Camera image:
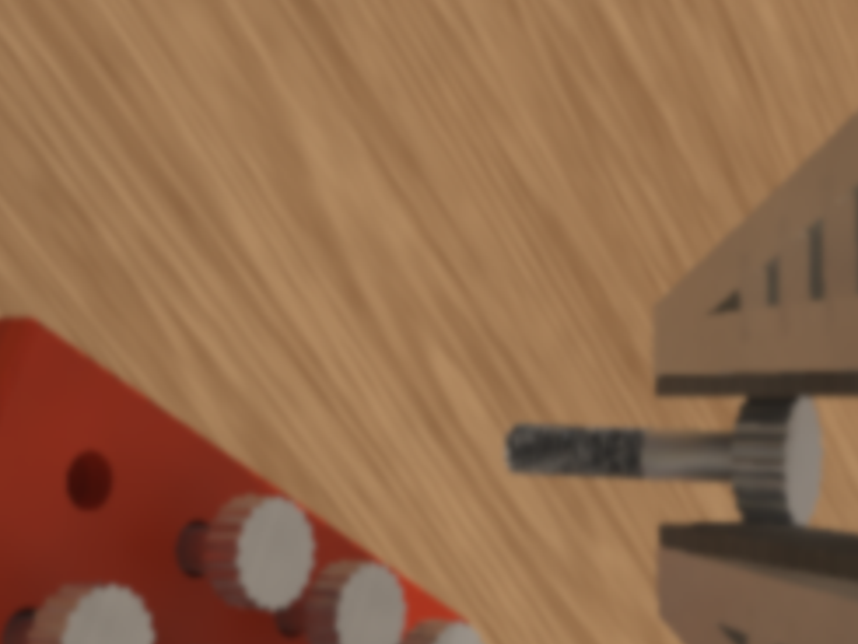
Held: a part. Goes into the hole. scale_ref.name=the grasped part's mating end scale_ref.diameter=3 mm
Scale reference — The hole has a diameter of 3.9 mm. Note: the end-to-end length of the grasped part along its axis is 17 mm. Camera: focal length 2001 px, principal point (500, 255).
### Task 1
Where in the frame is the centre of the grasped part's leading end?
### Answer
(513, 448)

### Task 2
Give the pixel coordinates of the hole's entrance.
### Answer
(89, 480)

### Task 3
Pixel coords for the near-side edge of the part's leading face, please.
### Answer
(503, 448)

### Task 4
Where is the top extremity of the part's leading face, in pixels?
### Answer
(515, 422)

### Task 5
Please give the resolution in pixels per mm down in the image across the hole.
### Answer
16.0

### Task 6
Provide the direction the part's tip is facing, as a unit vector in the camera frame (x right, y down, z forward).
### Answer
[-0.91, 0.00, 0.42]

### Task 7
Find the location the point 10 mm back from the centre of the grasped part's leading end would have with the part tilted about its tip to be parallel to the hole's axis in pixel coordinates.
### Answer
(661, 449)

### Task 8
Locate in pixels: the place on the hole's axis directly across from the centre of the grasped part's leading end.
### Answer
(437, 490)

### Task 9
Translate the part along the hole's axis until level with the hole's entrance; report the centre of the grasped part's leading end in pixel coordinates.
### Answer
(171, 444)

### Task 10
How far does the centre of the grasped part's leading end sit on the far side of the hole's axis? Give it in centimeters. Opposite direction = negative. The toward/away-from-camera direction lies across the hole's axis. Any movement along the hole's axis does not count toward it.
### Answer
0.69

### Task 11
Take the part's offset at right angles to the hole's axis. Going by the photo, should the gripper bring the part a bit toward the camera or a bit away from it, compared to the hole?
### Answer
A bit toward the camera, 6.9 mm.

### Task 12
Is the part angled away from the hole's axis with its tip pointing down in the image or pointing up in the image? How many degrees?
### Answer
1 deg up

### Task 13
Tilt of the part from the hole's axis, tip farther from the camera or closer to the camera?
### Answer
closer

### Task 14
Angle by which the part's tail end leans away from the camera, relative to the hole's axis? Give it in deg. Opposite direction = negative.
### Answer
12
